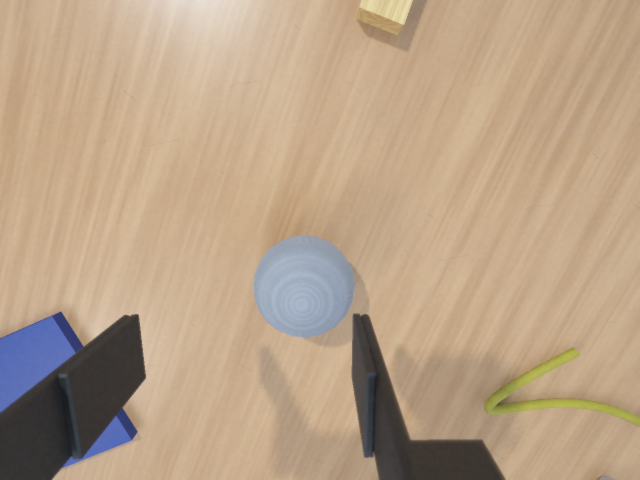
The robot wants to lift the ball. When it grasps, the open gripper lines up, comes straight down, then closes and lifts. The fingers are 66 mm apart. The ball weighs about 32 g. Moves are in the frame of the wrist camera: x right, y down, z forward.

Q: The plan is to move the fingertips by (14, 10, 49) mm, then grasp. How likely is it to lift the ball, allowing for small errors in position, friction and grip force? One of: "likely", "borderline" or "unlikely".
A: borderline
